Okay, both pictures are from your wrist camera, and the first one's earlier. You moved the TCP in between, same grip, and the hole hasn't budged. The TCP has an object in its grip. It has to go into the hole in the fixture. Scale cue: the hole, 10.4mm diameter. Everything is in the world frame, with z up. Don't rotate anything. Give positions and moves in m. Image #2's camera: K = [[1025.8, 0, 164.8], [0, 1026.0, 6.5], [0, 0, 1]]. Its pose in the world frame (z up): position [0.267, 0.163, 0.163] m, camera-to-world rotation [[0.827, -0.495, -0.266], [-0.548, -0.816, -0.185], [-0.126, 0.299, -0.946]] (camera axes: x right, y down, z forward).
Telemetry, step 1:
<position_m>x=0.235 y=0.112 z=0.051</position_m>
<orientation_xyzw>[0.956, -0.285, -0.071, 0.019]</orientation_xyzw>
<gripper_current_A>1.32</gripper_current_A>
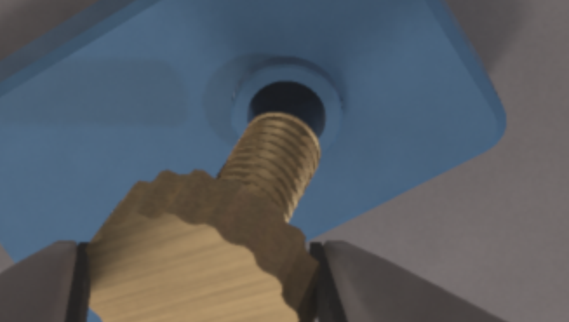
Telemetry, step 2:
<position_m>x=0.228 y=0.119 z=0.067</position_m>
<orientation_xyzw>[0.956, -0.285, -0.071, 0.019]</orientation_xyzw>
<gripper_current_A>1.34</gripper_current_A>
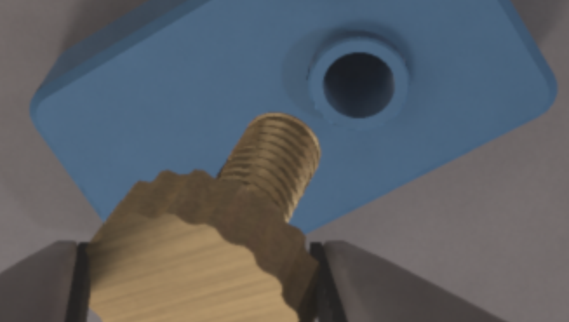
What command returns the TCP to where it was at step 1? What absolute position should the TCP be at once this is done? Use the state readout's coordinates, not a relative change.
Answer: x=0.235 y=0.112 z=0.051
